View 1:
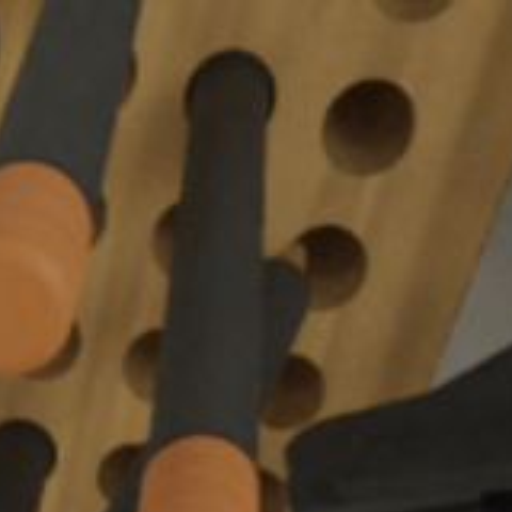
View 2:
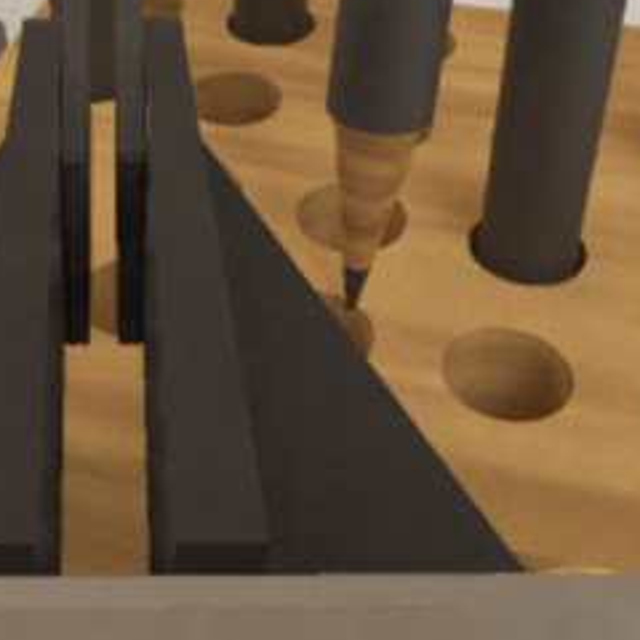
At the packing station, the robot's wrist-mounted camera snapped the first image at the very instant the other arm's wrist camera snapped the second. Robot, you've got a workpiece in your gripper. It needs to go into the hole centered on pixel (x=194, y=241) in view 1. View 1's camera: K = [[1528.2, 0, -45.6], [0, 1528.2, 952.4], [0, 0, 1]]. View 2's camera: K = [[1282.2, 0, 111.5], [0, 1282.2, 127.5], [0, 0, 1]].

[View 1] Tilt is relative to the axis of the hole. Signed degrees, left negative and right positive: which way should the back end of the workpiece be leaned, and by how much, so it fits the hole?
+10°
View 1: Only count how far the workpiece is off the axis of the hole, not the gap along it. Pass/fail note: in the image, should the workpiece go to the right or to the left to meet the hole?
To the left
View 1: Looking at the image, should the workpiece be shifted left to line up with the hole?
Yes
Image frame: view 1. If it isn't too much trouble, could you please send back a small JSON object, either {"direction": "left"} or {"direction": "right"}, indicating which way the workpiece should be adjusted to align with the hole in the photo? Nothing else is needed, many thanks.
{"direction": "left"}
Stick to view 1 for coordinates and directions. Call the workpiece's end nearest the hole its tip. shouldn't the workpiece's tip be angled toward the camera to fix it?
yes
